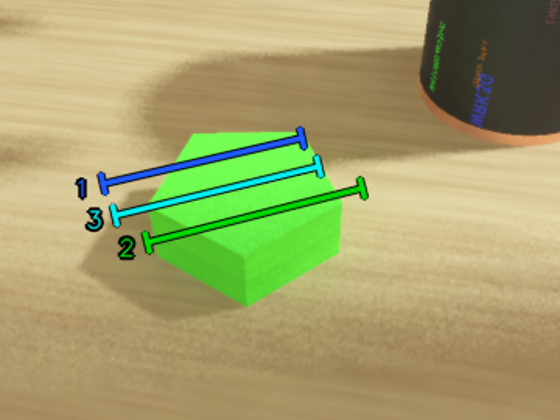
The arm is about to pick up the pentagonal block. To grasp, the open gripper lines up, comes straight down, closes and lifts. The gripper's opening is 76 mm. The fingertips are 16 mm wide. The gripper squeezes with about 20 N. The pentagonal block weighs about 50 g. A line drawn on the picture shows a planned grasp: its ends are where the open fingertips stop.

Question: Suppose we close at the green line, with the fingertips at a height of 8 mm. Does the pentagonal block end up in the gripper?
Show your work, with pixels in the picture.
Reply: Open fingertips: (147, 242) and (362, 188)
Way in: clear.
The fingers overlap it by 16 mm from their tips.
Width at the pads: 56 mm
Once gripped, the pads press on it head-on.
Weight: about 50 g
Center of mass: (247, 208), 3 mm horizontally from the middle of where it's gripped
The pads can hold that.
Answer: Yes
